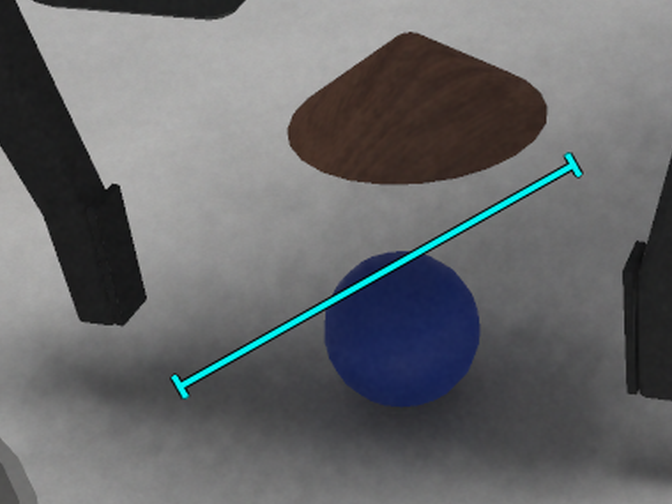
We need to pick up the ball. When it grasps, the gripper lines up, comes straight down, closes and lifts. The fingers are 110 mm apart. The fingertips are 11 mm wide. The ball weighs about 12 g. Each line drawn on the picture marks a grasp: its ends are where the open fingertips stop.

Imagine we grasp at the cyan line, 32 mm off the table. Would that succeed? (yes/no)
no
